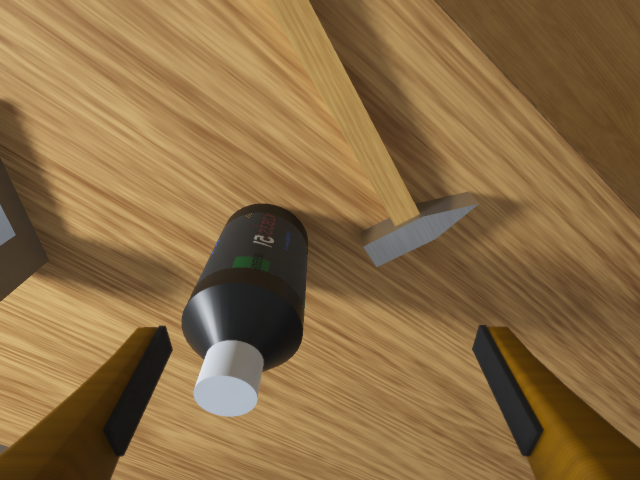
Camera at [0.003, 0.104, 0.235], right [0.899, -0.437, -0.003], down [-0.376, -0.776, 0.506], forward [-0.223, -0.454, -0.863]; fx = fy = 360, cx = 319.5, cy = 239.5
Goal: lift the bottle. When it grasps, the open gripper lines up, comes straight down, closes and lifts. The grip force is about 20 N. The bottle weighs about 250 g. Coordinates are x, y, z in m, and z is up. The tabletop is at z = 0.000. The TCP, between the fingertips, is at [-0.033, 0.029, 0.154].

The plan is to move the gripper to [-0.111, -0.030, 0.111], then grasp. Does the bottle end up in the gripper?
No.

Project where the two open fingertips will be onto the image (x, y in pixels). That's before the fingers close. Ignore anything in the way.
[151, 396] and [328, 396]

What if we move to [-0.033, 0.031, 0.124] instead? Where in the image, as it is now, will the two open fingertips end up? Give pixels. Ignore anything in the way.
[196, 278] and [445, 277]

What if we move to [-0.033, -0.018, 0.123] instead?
[262, 355] and [475, 355]

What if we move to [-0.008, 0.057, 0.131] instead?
[204, 201] and [506, 200]
